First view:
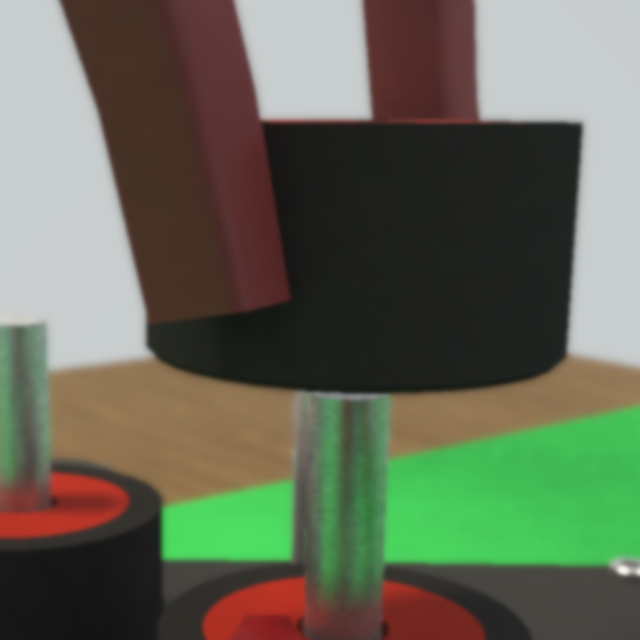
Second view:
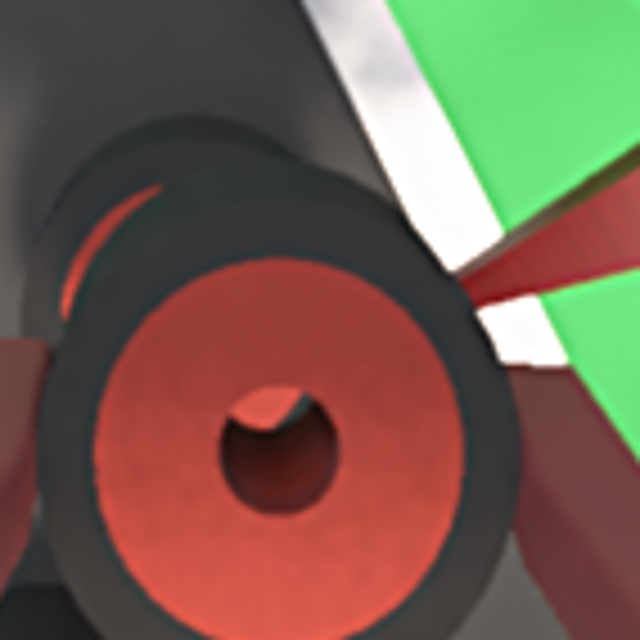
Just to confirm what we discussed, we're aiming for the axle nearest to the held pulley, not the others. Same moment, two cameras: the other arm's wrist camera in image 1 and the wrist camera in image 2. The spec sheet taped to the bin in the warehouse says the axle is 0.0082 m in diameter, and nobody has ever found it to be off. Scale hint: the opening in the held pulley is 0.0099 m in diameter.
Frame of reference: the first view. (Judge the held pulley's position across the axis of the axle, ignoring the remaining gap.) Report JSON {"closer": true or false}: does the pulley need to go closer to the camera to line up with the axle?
{"closer": false}

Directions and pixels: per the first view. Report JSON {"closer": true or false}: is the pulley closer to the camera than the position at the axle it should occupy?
{"closer": true}

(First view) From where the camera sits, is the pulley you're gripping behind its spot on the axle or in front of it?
In front
